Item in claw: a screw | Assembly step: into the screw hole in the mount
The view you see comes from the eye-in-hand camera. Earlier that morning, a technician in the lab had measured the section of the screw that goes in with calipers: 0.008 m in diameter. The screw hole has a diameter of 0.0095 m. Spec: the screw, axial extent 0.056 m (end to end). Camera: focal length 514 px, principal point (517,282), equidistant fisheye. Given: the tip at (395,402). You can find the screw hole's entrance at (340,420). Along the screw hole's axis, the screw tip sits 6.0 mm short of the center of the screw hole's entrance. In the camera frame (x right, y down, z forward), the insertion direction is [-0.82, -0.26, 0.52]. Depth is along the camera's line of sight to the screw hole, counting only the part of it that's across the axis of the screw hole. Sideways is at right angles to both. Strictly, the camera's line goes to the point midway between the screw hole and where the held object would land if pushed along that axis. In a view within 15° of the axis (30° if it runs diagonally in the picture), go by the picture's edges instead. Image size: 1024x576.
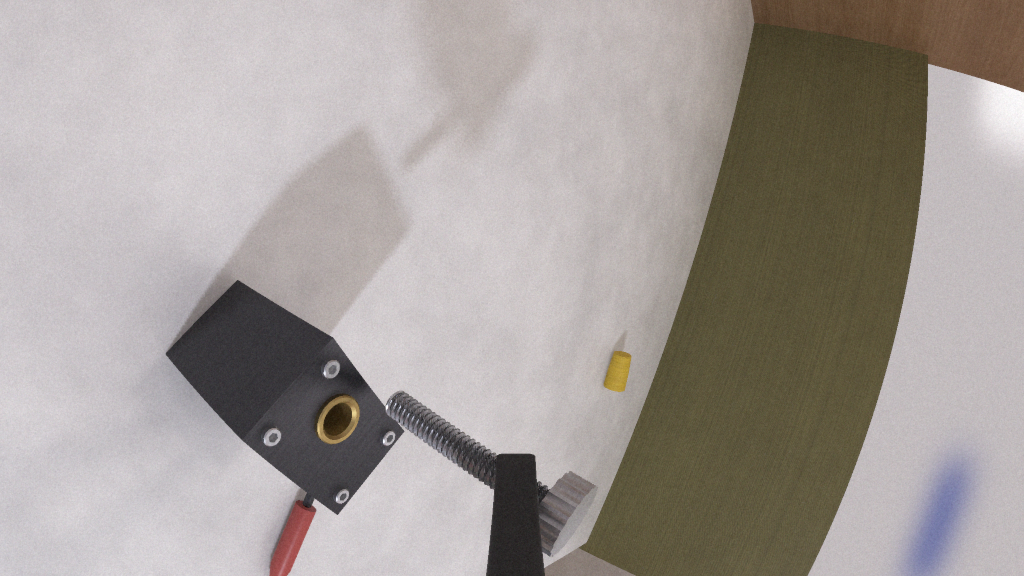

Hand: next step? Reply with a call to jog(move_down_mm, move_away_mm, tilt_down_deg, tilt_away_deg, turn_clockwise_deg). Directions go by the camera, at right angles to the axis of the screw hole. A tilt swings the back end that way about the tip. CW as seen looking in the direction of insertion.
jog(12.1, -7.8, -5, -6, 0)
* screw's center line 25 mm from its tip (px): (466,452)
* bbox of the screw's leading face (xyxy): [384, 389, 405, 414]
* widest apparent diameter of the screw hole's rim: 36 px
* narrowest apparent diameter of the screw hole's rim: 25 px
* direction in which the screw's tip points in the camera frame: [-0.80, -0.38, 0.46]
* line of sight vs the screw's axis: 58 degrees
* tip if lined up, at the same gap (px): (354,431)
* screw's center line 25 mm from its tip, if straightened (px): (467,443)
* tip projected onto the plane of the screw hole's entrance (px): (380,393)
